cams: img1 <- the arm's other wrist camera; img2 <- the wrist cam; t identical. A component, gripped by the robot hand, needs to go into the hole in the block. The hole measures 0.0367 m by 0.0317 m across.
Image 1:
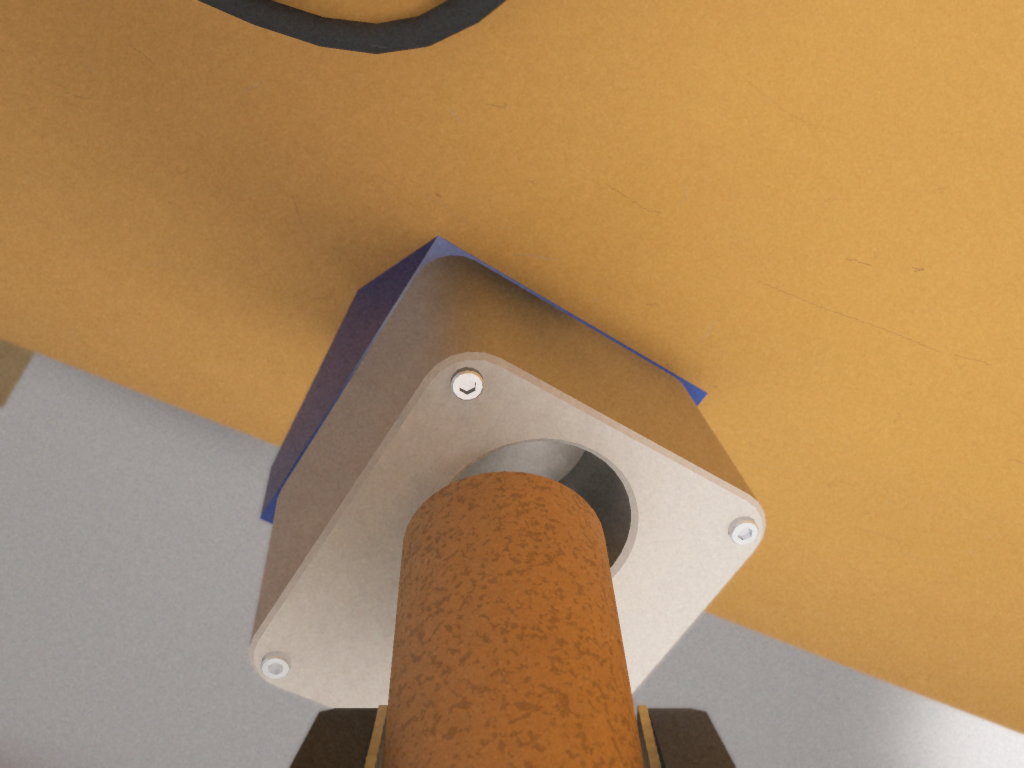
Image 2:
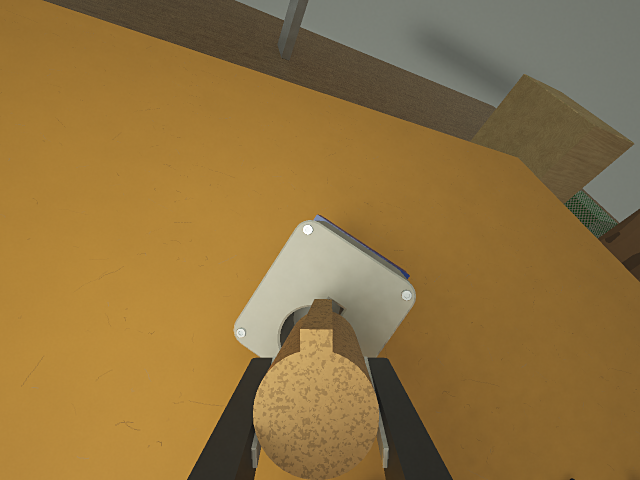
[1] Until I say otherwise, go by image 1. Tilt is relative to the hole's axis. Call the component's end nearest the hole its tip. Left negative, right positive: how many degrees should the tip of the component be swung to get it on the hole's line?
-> -6°
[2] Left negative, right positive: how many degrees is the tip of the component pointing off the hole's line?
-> 6°
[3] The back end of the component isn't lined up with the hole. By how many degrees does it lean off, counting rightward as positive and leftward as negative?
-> -6°
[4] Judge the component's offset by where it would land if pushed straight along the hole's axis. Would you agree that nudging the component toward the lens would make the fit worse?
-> Yes
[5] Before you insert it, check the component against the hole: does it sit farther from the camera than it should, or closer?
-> Closer
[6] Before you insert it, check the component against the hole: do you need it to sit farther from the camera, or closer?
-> Farther
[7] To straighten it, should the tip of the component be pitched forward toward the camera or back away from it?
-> The tip should be pitched back away from the camera.
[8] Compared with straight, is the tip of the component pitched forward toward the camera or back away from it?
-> The tip is pitched forward toward the camera.
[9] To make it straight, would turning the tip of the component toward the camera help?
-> No
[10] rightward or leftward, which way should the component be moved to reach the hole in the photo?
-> rightward
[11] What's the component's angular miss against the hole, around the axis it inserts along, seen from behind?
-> 33 degrees counterclockwise
